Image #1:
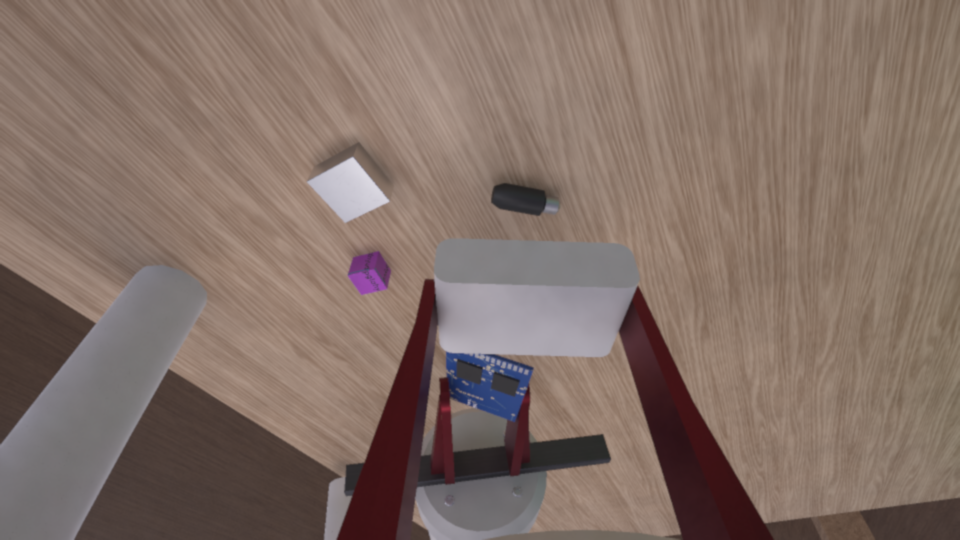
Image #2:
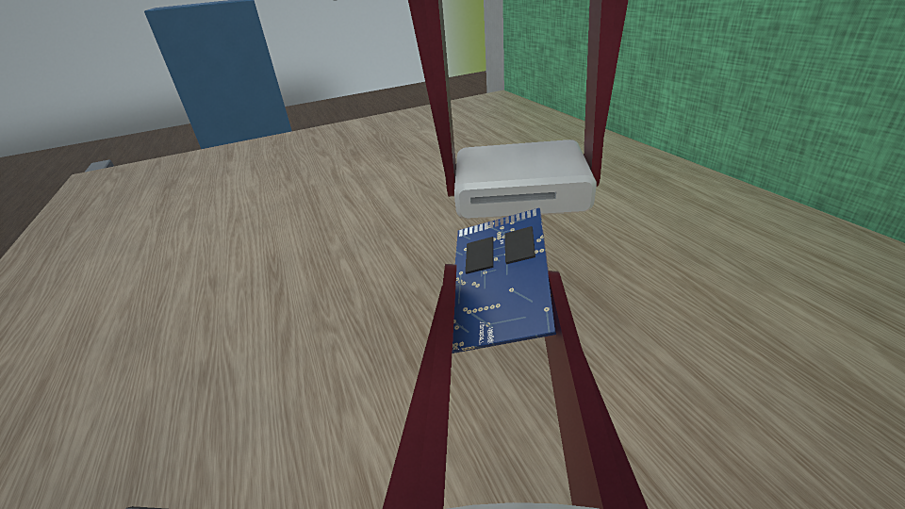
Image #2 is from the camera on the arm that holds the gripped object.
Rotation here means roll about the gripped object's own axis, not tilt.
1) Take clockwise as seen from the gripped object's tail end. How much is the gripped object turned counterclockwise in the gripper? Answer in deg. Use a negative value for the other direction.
+26

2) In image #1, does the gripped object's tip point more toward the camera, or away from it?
Toward

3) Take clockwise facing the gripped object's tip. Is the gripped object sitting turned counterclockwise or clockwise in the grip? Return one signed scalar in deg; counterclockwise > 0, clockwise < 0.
-26

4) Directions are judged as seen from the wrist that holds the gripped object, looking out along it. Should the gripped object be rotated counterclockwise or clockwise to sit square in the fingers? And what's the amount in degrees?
Clockwise, 26 deg
